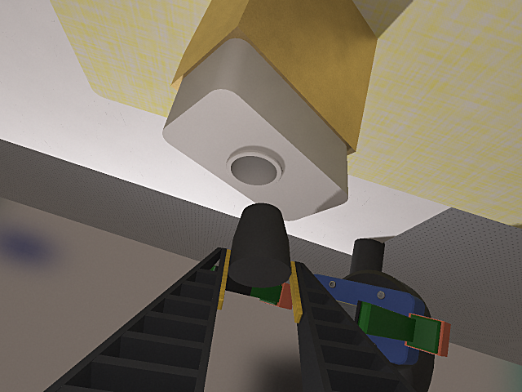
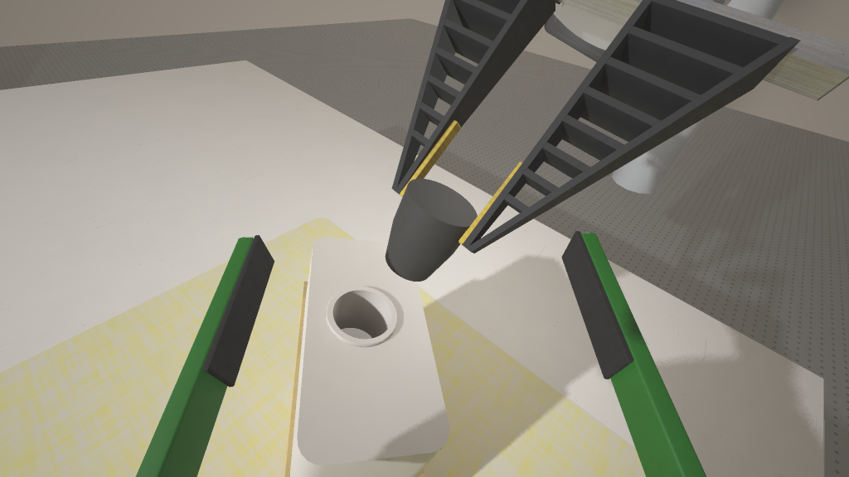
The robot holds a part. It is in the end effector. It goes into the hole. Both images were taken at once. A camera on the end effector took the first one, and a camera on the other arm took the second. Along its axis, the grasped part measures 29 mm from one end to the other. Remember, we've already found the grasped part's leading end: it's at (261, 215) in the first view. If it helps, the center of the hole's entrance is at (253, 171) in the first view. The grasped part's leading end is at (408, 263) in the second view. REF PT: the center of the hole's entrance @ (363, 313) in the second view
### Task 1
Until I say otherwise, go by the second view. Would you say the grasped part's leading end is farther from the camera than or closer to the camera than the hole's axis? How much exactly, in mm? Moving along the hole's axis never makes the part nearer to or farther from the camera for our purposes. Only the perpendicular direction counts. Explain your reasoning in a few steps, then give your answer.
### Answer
The second view: leading end at (408, 263), hole at (363, 313)
The first view: leading end at (261, 215), hole at (253, 171)
Let g be the gap along the axis, d the offset away from the second view's camera, and s the offset to the right in the second view
s ≈ 10.2 mm
In the second view it looks 21.9 mm out along the axis: 0.61 g + 0.79 d - 0.05 s = 21.9
In the first view it looks 19.4 mm out along the axis: 0.79 g - 0.54 d - 0.3 s = 19.4
Solving: g = 31.3 mm, d = 4.2 mm
So: Farther, 4.2 mm
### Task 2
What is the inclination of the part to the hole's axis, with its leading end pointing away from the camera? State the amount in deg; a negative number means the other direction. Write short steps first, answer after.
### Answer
Leading end at (408, 263)
20 mm back along its center line: (431, 222)
If it were straight, that would be at (424, 222)
The difference has a component of 2.5 px farther from the camera
At about 1.66 px/mm, that's 2.5 / 1.66 = 1.5 mm
Its rear end leans asin(1.5 / 20) = 4° that way, so its leading end points closer to the camera
So: -4
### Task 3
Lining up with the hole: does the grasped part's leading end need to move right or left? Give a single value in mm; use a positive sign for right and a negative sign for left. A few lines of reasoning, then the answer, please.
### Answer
Leading end at (408, 263), hole at (363, 313)
Gap along the axis ≈ 31.2 mm
Pushed straight in, it lands at (388, 313)
Its miss has a component of 24.1 px right
Scale that way ≈ 2.36 px/mm
Offset = 24.1 / 2.36 = 10.2 mm
So: -10.2
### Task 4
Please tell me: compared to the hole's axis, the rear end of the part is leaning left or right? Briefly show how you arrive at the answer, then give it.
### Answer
Leading end at (408, 263)
20 mm back along its center line: (431, 222)
If it were straight, that would be at (424, 222)
The difference has a component of 6.8 px right
At about 2.93 px/mm, that's 6.8 / 2.93 = 2.3 mm
Its rear end leans asin(2.3 / 20) = 7° that way, so its leading end points left
So: Right
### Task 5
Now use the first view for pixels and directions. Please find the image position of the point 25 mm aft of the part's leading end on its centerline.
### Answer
(259, 264)
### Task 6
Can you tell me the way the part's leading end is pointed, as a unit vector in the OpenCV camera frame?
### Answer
[0.04, -0.76, 0.65]
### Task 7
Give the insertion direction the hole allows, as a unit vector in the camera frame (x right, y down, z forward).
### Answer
[0.12, -0.82, 0.56]
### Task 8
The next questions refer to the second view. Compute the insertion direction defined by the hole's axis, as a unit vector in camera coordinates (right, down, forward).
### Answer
[-0.30, 0.74, 0.60]
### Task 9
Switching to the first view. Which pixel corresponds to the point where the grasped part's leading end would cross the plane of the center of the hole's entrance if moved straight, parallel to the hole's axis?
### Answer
(268, 163)
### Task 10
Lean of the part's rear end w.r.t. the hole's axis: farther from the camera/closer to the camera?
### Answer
Closer
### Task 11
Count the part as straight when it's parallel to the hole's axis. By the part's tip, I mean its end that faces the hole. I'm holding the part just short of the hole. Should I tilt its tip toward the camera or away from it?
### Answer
Toward the camera.
